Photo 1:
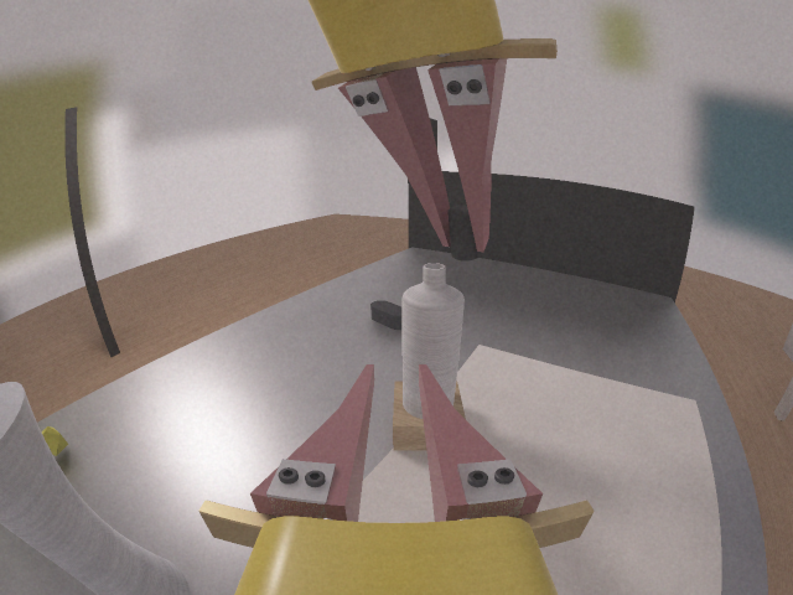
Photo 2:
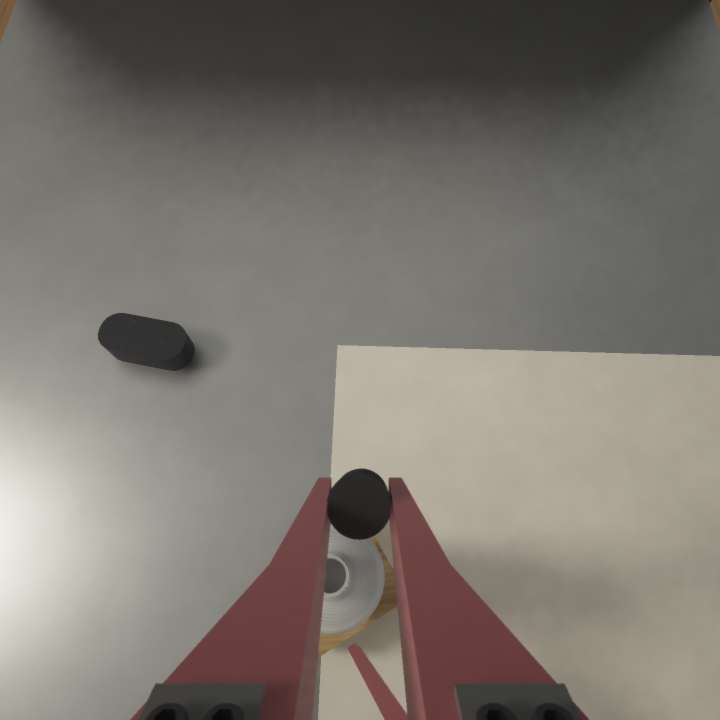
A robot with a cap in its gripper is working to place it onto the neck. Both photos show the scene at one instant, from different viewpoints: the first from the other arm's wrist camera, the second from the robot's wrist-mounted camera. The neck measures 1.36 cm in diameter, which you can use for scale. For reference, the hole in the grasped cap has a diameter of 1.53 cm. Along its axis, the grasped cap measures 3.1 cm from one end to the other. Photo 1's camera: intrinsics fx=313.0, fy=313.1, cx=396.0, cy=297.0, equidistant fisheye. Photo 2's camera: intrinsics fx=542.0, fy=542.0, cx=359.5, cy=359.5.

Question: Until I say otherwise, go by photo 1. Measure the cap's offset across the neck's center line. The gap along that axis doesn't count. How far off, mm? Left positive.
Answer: -19.5 mm

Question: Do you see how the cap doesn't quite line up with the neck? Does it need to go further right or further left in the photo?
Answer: It needs to go further left.

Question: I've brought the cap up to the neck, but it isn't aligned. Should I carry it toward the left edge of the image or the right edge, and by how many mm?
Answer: The left edge, 19.5 mm

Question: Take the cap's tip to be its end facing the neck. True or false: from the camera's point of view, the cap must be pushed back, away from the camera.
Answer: False

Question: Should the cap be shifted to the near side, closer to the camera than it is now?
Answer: Yes

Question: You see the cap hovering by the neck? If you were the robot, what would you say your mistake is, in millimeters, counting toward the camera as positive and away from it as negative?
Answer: -20.1 mm

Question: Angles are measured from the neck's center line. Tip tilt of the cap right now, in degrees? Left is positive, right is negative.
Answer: -6°

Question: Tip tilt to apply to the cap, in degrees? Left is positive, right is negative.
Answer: +6°

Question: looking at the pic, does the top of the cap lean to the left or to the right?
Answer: left

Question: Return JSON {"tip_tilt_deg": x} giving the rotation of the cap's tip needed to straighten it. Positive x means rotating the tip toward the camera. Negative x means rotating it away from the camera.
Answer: {"tip_tilt_deg": 12}

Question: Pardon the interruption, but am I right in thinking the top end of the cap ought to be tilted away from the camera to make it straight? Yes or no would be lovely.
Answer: Yes
